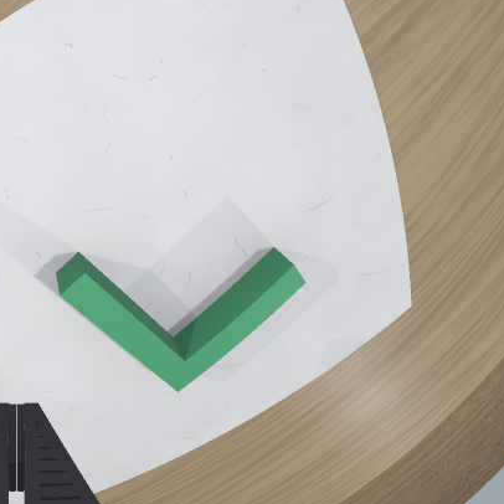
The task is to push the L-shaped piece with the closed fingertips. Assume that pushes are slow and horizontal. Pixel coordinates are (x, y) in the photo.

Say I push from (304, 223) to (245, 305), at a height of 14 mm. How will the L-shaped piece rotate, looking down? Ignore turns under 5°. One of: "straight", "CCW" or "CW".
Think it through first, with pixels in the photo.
In the photo, it goes mostly down.
The center of mass is at (182, 320). Projected to the push's height, it's at (183, 324).
The push's line passes right of the center of mass.
Pushing down, right of the center of mass, turns it clockwise.
Answer: CW
